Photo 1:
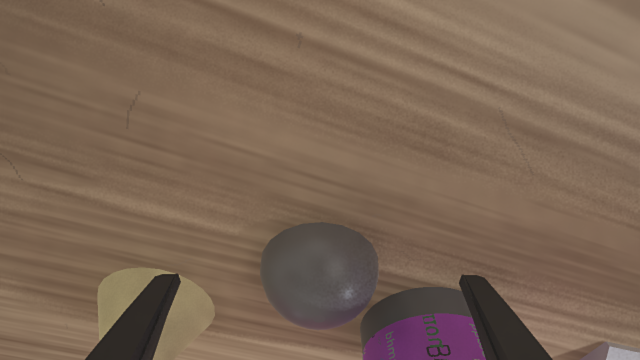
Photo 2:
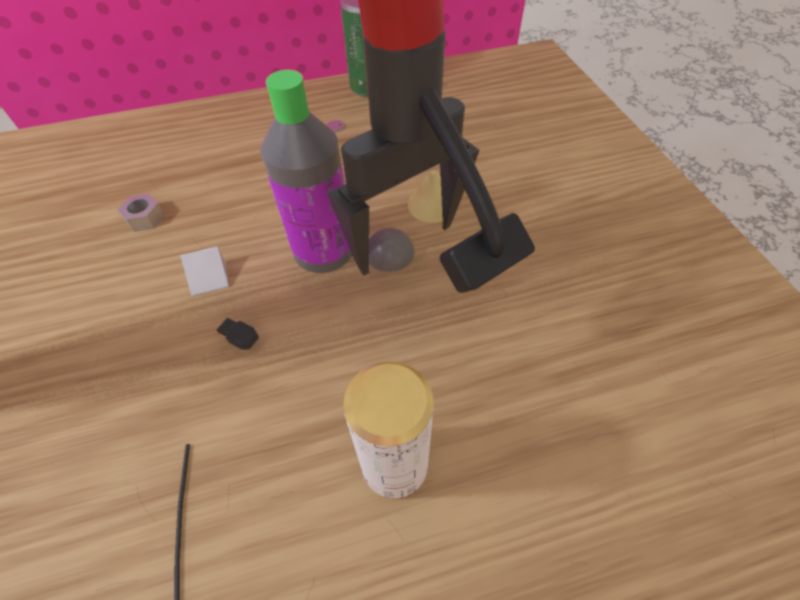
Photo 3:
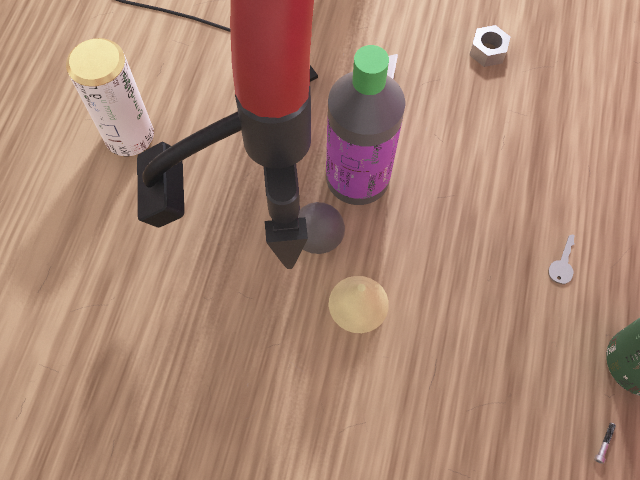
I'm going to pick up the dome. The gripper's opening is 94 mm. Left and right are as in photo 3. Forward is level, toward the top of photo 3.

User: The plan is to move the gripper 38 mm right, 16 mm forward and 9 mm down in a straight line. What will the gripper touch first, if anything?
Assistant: The bottle
